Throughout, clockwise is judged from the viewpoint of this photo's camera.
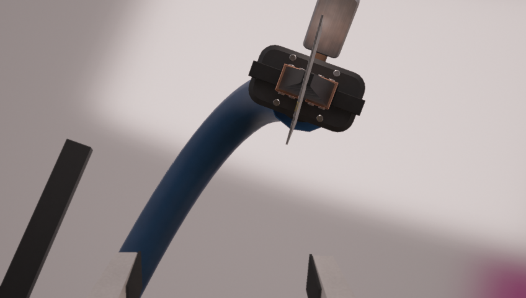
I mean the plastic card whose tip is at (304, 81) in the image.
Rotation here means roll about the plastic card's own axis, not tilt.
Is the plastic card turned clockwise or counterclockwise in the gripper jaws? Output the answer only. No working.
Counterclockwise
